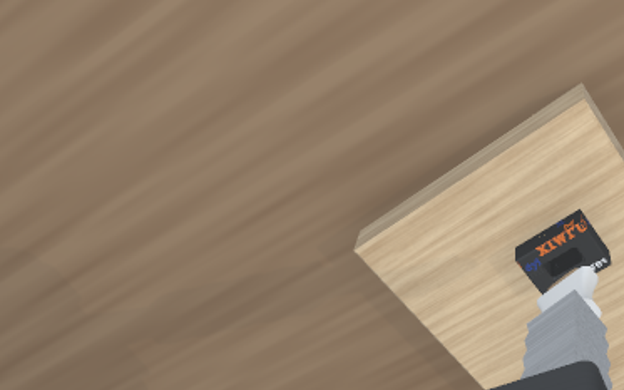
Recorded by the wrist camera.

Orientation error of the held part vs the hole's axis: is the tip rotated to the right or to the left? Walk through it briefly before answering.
Tip at (567, 279)
30 mm back along its center line: (566, 346)
If it were straight, that would be at (574, 373)
The difference has a component of 6.0 px to the left
At about 5.86 px/mm, that's 6.0 / 5.86 = 1.0 mm
Its tail end leans asin(1.0 / 30) = 2° that way, so its tip points to the right
So: right

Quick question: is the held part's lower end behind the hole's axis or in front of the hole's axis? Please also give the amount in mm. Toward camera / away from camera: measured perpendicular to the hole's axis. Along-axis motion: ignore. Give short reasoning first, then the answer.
Tip at (567, 279), hole at (563, 263)
Gap along the axis ≈ 12.3 mm
Pushed straight in, it lands at (564, 248)
Its miss has a component of 14.7 px toward the viewer
Scale that way ≈ 4.03 px/mm
Offset = 14.7 / 4.03 = 3.6 mm
So: 3.6 mm in front

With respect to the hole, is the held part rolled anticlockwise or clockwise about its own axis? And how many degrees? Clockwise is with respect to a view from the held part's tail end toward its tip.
5 degrees anticlockwise

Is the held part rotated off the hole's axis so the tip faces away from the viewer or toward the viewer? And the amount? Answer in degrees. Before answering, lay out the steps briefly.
Tip at (567, 279)
30 mm back along its center line: (566, 346)
If it were straight, that would be at (574, 373)
The difference has a component of 25.1 px toward the viewer
At about 4.6 px/mm, that's 25.1 / 4.6 = 5.5 mm
Its tail end leans asin(5.5 / 30) = 11° that way, so its tip points away from the viewer
So: 11 degrees away
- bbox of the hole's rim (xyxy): [542, 247, 584, 279]
